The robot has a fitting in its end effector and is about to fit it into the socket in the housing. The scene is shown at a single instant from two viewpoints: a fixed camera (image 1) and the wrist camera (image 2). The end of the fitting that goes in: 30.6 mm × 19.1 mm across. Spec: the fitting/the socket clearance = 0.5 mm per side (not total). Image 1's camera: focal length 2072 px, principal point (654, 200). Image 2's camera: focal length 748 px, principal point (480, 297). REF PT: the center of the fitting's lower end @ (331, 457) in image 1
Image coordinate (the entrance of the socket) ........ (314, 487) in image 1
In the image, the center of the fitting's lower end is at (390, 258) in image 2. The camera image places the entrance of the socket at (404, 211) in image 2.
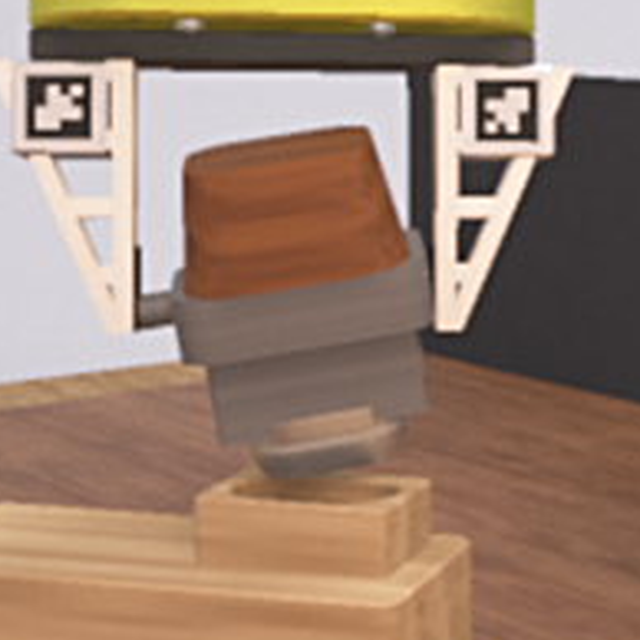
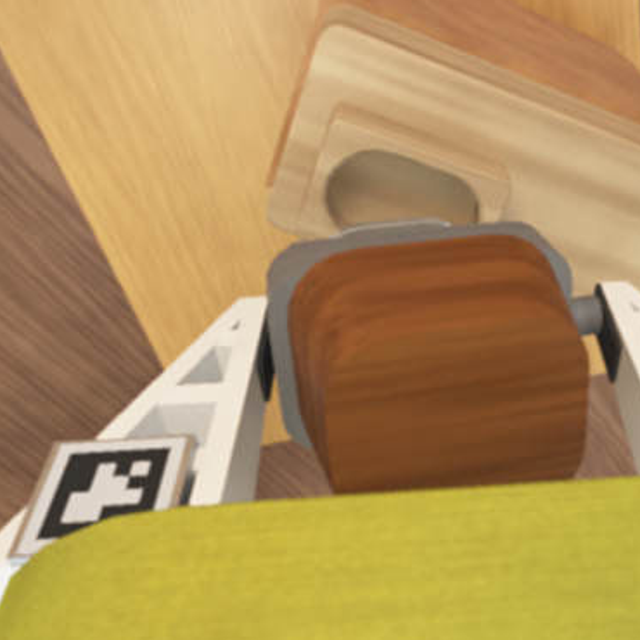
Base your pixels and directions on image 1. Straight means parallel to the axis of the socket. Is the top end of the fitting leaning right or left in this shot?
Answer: Left.

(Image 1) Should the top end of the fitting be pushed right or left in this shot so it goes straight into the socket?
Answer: Right.

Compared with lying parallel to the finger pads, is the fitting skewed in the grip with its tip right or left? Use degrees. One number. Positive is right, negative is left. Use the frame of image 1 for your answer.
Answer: 9.5

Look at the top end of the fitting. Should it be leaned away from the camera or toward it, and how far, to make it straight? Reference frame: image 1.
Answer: Away from the camera, 6.0 degrees

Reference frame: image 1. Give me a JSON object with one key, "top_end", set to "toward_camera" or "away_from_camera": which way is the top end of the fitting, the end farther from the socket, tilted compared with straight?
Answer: {"top_end": "toward_camera"}

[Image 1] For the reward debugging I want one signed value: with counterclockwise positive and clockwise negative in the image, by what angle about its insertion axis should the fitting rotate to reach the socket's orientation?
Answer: -22.6°

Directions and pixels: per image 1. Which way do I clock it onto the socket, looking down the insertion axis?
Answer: Clockwise

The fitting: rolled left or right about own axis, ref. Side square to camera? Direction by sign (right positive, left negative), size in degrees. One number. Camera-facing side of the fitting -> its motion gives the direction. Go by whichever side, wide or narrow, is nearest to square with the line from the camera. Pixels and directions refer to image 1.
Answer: -2.0

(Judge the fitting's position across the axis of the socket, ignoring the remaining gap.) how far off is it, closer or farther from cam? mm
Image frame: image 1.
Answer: farther, 9 mm

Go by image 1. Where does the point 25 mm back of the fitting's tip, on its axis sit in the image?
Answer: (310, 334)

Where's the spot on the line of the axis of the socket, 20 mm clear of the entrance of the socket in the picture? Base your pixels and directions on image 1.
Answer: (314, 383)

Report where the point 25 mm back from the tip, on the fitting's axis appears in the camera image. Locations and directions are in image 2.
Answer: (413, 311)

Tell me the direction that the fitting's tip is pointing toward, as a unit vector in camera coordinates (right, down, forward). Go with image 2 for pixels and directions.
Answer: [-0.26, -0.41, 0.87]

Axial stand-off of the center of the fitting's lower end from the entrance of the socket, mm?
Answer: 4 mm

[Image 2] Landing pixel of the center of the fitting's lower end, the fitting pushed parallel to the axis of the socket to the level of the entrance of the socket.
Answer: (390, 250)

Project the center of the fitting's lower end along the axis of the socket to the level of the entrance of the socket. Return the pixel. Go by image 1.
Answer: (331, 476)

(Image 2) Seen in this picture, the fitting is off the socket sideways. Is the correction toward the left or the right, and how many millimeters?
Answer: Toward the right, 3 mm

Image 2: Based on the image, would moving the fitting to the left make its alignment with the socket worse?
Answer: Yes
